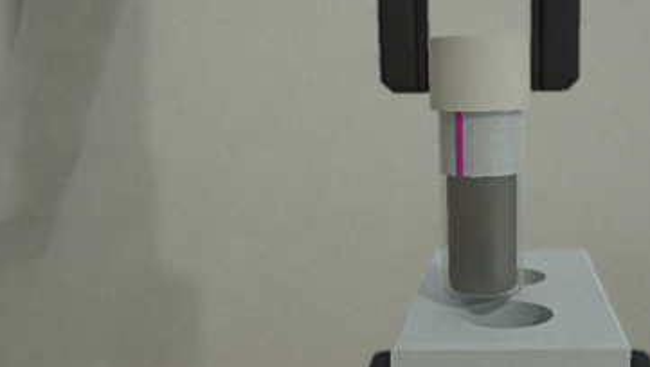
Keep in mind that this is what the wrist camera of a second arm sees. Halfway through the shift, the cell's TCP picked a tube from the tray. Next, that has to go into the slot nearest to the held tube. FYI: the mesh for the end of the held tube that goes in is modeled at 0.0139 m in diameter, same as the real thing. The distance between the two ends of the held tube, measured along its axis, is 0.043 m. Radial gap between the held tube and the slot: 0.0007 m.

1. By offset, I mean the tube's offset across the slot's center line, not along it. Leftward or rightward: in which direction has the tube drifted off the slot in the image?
Leftward
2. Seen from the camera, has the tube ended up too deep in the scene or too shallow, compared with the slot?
Too deep
